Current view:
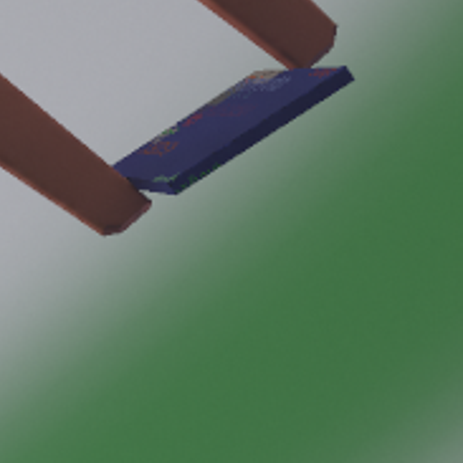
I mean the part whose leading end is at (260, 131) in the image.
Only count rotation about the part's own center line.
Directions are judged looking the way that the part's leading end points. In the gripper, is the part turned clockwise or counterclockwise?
counterclockwise
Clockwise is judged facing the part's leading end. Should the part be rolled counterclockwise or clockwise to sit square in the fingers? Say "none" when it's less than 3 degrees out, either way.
counterclockwise
